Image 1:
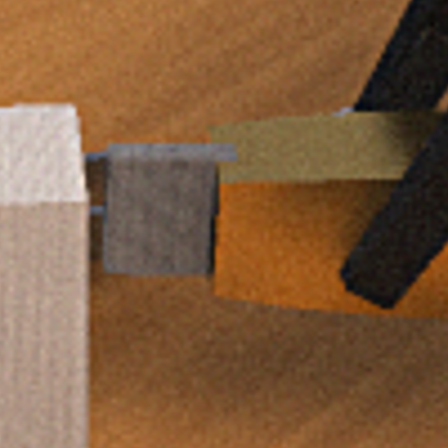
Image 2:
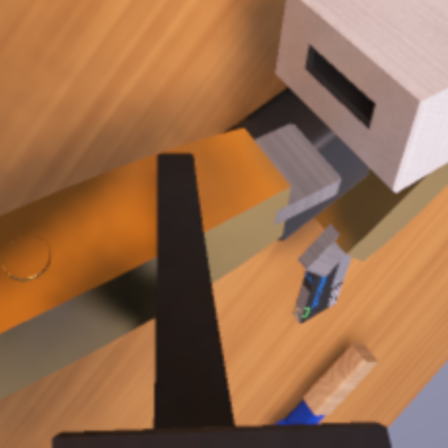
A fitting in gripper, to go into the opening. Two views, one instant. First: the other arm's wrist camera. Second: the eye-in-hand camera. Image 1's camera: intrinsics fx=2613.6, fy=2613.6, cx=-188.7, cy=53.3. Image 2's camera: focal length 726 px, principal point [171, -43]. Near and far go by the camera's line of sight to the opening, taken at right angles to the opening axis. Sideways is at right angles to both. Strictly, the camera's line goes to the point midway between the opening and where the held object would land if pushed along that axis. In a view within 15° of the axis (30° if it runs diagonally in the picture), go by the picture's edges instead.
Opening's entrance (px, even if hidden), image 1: [82, 288]
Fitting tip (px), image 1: [105, 208]
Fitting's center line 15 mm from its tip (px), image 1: [258, 210]
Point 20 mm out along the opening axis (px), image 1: [297, 284]
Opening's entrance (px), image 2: [338, 85]
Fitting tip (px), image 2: [315, 156]
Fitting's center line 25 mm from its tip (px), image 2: [180, 220]
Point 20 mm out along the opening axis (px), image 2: [231, 136]
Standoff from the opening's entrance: 3.0 mm
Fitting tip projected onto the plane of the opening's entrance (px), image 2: [329, 149]
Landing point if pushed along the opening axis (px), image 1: [74, 209]
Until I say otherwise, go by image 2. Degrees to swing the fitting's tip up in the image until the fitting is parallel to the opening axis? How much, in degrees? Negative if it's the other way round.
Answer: 2
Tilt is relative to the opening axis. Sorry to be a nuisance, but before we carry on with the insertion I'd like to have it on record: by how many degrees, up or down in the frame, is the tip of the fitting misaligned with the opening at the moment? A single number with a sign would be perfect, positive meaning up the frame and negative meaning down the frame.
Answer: -2°
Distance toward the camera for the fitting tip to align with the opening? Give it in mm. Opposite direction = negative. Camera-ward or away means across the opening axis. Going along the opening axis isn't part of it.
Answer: 11.1
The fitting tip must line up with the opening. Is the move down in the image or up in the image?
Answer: Up
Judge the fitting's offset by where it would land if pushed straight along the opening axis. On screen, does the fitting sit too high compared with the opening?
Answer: No
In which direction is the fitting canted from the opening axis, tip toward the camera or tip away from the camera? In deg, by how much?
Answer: 2 degrees toward
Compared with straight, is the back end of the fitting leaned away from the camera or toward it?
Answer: Away from the camera
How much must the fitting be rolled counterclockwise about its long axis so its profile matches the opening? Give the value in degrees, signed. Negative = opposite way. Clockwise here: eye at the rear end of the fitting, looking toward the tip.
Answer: 0
